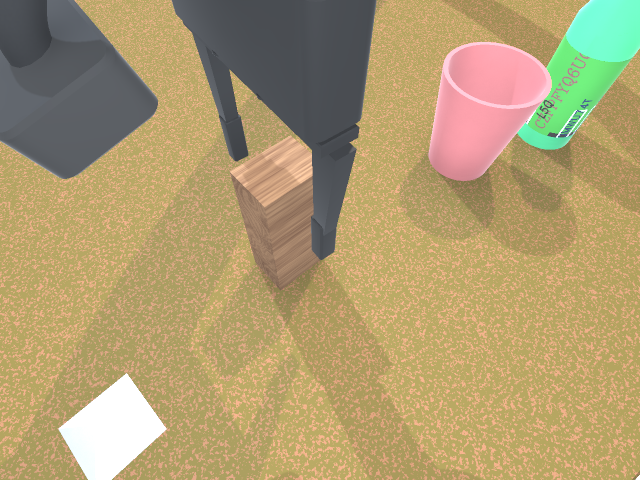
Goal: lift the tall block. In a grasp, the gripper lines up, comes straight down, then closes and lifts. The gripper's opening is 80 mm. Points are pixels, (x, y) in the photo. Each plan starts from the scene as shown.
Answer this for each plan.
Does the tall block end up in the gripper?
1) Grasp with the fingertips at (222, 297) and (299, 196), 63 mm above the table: No.
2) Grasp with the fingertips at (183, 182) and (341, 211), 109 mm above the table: No.
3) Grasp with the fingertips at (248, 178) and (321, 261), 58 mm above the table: Yes.
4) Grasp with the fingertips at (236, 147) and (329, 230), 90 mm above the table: Yes.
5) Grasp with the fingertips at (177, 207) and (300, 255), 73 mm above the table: No.
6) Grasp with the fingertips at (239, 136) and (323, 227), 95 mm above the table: Yes.
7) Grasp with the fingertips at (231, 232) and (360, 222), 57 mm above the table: No.
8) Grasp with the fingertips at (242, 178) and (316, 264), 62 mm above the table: Yes.
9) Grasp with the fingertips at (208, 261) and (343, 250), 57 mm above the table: No.
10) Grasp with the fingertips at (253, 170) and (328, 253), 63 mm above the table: Yes.
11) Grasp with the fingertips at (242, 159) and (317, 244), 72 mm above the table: Yes.
